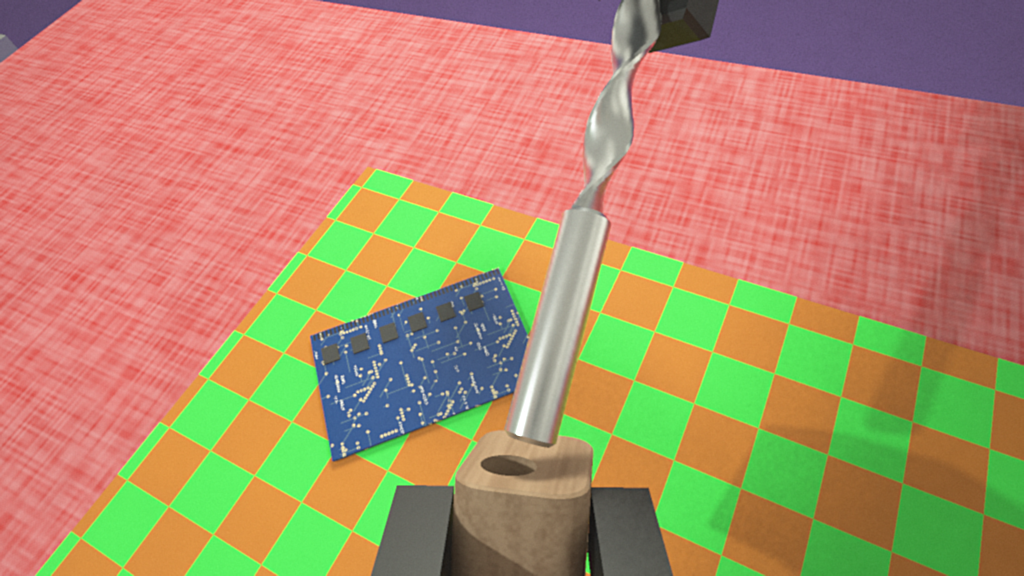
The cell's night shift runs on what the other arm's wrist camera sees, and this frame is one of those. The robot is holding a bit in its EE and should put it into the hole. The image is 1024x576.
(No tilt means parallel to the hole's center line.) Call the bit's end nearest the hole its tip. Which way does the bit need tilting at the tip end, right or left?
Right
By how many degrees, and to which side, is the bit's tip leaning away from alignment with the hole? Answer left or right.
12 degrees, left
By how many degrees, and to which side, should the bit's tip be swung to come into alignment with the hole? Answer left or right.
12 degrees, right
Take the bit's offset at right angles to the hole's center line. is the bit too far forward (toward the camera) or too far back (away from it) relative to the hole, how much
too far forward, 1.9 mm
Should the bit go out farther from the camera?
Yes
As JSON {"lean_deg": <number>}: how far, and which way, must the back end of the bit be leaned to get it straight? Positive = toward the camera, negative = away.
{"lean_deg": 14}
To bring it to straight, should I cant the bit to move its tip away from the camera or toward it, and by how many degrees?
Tip away from the camera, 14°
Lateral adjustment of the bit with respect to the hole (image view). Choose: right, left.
Left
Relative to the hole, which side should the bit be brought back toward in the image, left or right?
Left
